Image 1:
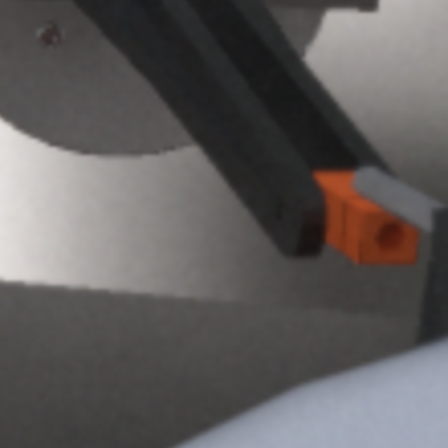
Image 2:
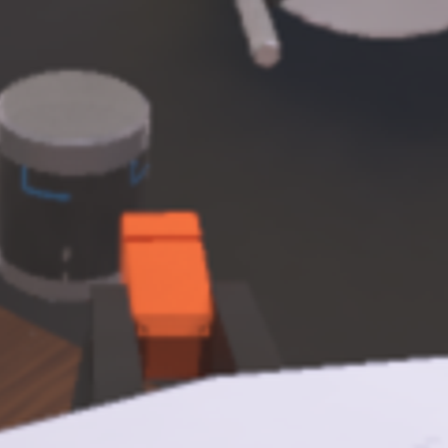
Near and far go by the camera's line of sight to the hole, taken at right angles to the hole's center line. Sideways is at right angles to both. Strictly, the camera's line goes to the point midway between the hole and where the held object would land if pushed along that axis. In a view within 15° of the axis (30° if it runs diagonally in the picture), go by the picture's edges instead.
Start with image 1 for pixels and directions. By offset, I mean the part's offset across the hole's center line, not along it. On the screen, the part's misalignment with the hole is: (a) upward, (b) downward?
(a) upward

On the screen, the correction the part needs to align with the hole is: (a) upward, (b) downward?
(b) downward

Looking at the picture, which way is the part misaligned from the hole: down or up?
Up

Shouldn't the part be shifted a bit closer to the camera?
No
